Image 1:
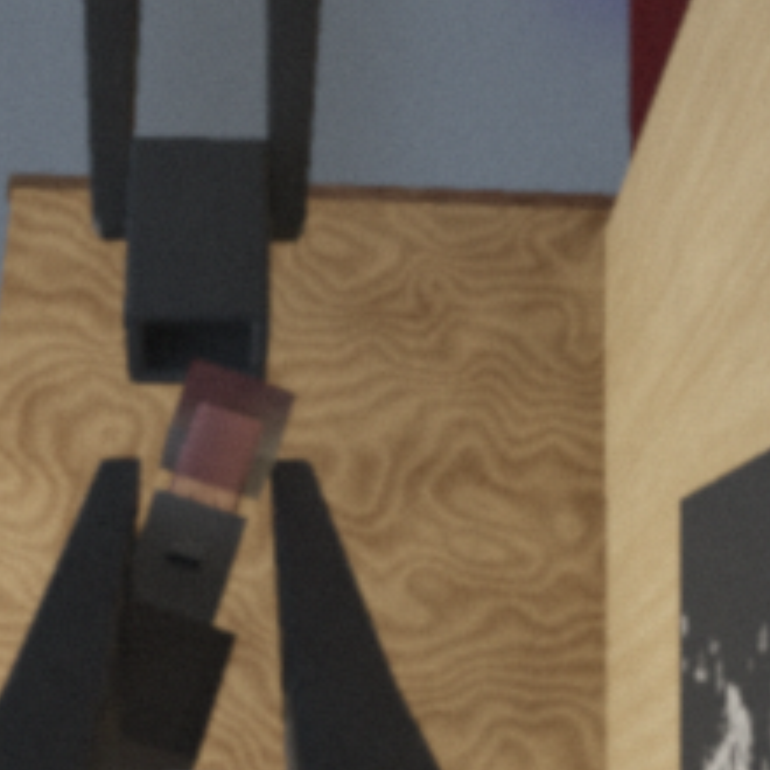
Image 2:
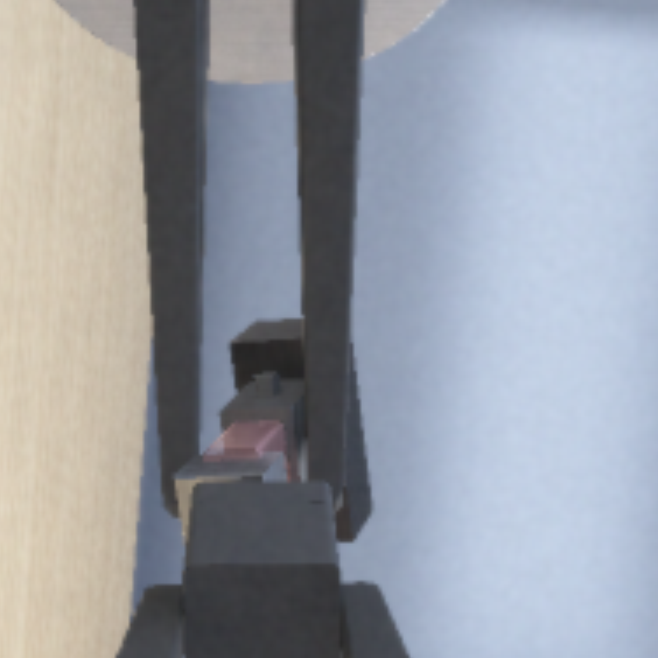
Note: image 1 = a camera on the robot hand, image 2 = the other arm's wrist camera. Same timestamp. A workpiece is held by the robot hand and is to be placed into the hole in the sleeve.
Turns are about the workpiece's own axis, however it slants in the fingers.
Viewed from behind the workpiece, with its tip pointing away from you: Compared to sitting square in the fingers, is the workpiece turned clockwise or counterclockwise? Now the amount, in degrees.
clockwise, 7.4°
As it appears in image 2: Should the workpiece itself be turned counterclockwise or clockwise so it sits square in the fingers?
clockwise
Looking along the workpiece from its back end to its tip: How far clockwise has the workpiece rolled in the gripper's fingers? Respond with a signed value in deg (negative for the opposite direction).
7.4
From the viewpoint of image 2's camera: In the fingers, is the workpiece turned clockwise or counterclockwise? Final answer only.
counterclockwise
